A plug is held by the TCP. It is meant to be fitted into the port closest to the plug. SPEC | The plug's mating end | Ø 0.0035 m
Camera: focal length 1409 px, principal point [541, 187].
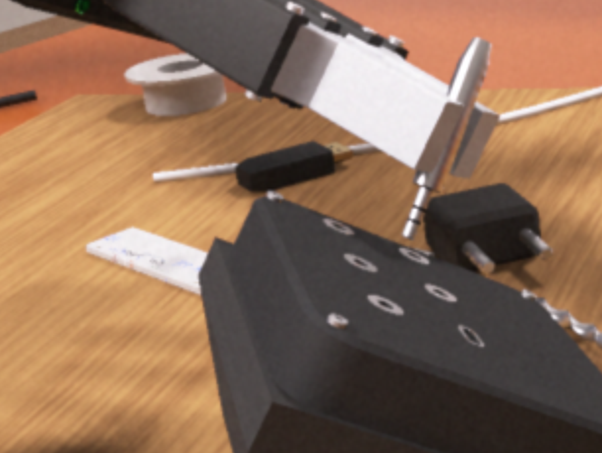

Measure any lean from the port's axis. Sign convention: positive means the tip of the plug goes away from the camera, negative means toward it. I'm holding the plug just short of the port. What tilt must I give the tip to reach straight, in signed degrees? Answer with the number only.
15.4

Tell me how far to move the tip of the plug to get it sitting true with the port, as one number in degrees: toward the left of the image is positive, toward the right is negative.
5.5°

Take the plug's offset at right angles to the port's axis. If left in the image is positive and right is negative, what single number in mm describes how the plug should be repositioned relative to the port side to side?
-3.4 mm

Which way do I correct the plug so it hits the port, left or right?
right
